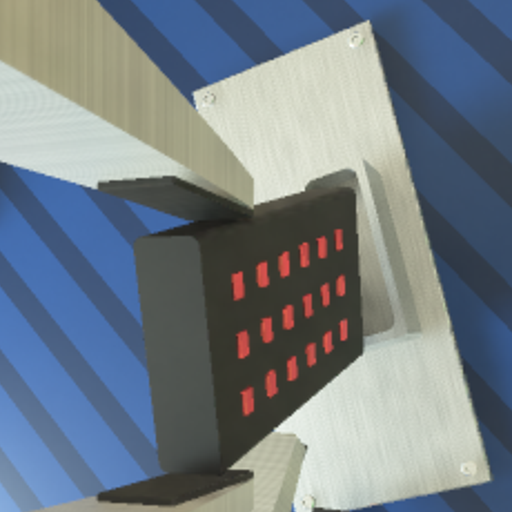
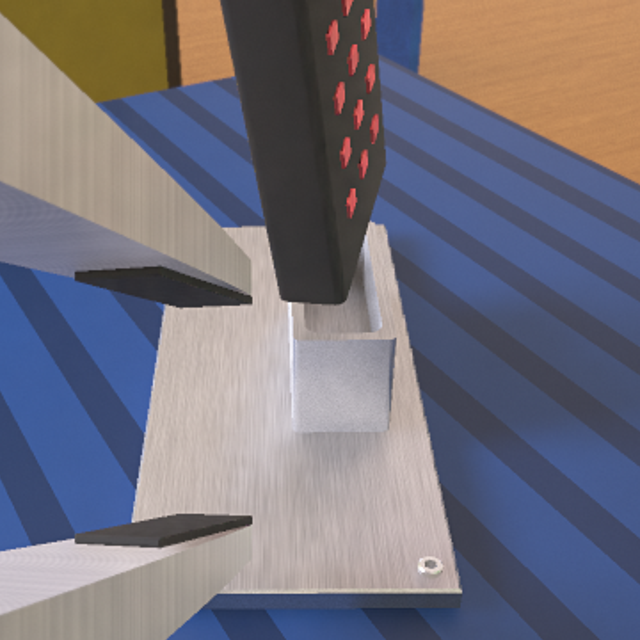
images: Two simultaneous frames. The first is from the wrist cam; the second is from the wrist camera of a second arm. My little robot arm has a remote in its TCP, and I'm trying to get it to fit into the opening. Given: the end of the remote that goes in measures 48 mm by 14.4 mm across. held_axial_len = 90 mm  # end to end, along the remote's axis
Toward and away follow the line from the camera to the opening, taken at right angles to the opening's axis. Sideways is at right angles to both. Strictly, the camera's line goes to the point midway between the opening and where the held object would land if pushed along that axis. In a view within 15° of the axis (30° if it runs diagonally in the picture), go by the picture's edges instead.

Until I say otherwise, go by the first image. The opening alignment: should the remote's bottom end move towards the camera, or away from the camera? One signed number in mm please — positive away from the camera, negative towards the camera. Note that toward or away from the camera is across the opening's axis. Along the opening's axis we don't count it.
3.2
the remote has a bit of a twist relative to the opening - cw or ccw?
cw
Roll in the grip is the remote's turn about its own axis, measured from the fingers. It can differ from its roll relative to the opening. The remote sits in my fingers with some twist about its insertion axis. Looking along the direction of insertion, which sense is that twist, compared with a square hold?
Clockwise
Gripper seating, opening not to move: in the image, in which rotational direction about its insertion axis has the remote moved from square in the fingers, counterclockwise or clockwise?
Clockwise
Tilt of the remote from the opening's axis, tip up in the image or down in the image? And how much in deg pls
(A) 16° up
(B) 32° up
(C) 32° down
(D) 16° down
A
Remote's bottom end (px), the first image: [335, 274]
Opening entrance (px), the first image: [348, 254]
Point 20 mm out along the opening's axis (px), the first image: [330, 246]
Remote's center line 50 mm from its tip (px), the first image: [263, 313]
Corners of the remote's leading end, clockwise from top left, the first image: [305, 189], [355, 186], [364, 356], [317, 355]
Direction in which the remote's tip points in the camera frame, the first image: [0.42, -0.27, 0.87]
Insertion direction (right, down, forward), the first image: [0.37, 0.00, 0.93]
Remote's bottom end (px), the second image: [335, 226]
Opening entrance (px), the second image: [337, 275]
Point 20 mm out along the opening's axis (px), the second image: [340, 196]
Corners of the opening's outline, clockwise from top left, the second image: [298, 227], [365, 226], [383, 332], [305, 333]
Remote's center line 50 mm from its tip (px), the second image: [307, 16]
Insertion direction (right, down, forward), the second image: [0.03, 0.79, 0.61]
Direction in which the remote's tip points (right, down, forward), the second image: [0.17, 0.61, 0.77]
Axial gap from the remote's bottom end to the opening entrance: 16.4 mm
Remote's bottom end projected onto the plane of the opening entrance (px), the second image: [333, 291]
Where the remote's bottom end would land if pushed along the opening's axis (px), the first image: [350, 278]
